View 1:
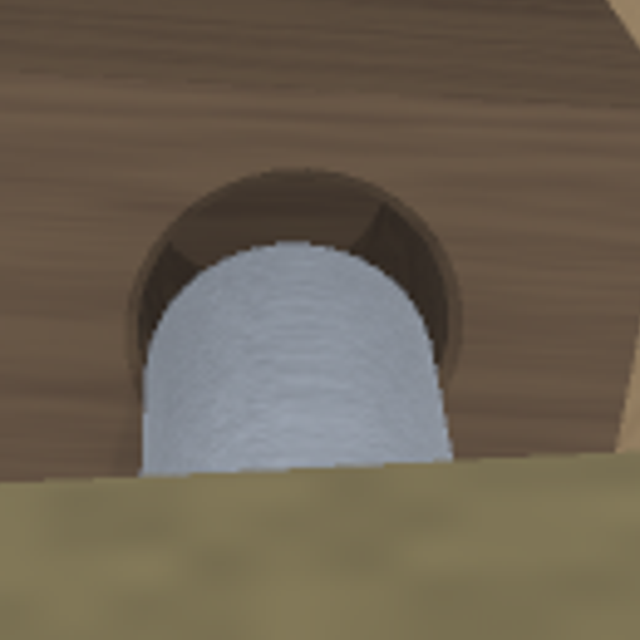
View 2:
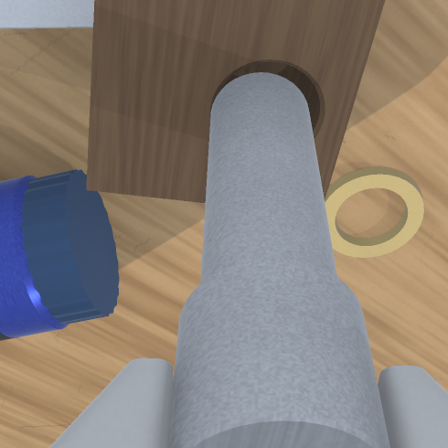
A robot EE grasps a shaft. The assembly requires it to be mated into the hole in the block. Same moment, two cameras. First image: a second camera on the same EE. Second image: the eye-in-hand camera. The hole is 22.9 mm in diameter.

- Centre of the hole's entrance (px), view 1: (294,335)
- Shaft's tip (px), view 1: (289,380)
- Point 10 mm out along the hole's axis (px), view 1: (303,394)
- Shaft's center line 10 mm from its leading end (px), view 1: (294,447)
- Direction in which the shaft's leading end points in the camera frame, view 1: [0.00, -0.62, 0.79]
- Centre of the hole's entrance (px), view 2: (267,113)
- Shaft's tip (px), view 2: (259,118)
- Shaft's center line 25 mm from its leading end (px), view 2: (263,183)
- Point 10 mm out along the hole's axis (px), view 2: (271,138)
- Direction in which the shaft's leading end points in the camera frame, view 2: [0.00, -0.62, 0.79]
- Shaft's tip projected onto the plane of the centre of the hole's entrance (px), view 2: (258,110)
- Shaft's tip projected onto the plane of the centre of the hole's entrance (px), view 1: (286,360)
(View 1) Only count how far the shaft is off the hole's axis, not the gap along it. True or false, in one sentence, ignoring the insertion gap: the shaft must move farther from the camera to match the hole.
False, it must not move farther from the camera.
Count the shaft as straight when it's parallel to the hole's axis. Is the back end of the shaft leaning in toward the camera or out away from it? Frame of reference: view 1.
away
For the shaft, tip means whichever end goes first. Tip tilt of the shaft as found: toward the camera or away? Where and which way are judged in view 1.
As found, the tip is tilted 2.3° toward the camera.
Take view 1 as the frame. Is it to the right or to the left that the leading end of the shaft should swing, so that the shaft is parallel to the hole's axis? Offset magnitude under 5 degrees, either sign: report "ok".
ok
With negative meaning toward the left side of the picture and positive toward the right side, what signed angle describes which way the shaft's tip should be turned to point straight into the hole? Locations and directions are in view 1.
-2.2°
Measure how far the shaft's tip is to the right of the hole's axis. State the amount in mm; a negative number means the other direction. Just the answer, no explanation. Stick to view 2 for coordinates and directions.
-1.8
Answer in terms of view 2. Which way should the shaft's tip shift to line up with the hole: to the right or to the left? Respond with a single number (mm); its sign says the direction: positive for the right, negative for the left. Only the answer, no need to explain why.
1.8
